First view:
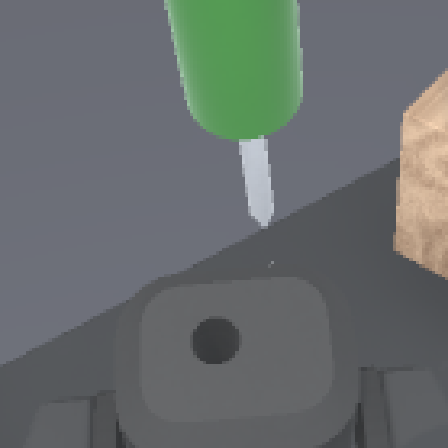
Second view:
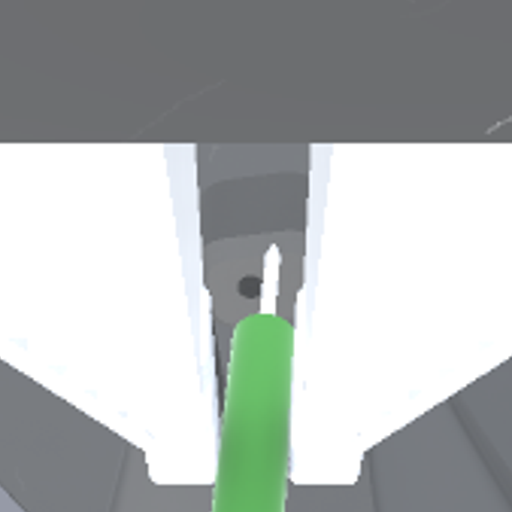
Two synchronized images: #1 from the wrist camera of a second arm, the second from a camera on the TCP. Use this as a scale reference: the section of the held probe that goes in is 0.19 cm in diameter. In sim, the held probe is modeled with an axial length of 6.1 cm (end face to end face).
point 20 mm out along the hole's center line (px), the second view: (249, 380)
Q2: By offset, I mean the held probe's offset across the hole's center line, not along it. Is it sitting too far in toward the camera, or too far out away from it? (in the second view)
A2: Too far in toward the camera
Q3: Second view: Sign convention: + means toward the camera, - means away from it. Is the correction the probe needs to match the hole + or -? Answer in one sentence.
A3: The correction is -.
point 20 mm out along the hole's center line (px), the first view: (204, 215)
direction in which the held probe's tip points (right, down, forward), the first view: [0.03, 0.63, 0.78]
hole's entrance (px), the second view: (250, 287)
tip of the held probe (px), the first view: (264, 226)
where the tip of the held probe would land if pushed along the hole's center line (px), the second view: (274, 233)
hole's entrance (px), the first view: (215, 340)
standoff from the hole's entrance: 2 mm
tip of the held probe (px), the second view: (274, 244)
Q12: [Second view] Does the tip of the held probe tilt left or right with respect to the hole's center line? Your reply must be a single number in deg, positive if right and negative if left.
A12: 3.4
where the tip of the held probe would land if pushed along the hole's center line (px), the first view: (264, 240)
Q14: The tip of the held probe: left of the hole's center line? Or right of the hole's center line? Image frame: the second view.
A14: right
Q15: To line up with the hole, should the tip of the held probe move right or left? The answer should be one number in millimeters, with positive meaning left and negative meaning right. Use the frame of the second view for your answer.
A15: 3
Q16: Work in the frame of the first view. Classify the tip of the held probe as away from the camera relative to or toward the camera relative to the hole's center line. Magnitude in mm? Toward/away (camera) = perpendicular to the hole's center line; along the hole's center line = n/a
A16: 8 mm away
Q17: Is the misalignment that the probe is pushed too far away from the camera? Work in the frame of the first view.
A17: Yes
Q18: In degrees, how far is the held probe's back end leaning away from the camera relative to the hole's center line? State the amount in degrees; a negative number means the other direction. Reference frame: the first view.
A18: -0.4
